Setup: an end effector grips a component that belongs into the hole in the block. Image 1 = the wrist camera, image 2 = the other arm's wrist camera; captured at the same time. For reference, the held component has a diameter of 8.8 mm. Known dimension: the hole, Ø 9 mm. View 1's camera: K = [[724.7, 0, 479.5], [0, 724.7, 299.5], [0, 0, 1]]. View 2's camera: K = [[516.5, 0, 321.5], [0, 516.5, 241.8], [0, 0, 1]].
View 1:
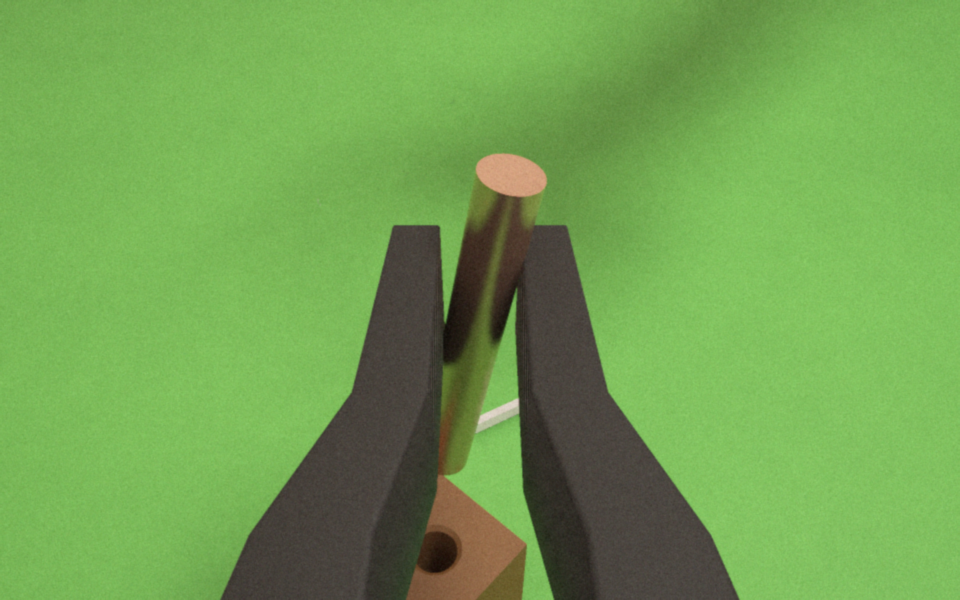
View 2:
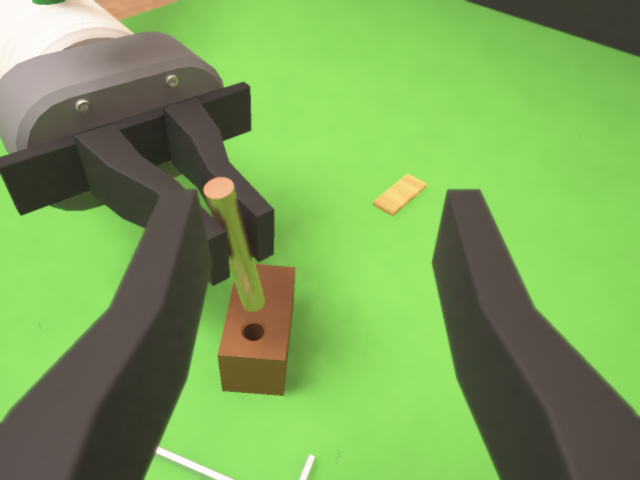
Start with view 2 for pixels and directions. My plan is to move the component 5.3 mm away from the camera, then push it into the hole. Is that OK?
Not yet. Swing the component's top 8.5° right and 4.7° away from the camera, pivoting on its lower end. Then make that move, and slide it straight in.
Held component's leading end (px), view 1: x=444, y=454
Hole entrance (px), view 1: x=435, y=549
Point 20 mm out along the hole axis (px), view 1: x=430, y=496
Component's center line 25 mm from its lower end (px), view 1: x=465, y=365
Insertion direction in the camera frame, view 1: [0.00, 0.72, 0.69]
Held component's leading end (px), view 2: x=253, y=301
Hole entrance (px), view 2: x=253, y=330
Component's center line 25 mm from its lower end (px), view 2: x=241, y=262
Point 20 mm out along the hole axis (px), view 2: x=252, y=301
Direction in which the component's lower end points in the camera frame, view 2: [0.06, 0.63, 0.77]
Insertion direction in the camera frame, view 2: [-0.07, 0.70, 0.71]
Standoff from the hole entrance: 26.3 mm
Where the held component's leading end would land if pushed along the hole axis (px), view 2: x=255, y=341
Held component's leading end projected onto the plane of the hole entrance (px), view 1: x=448, y=528
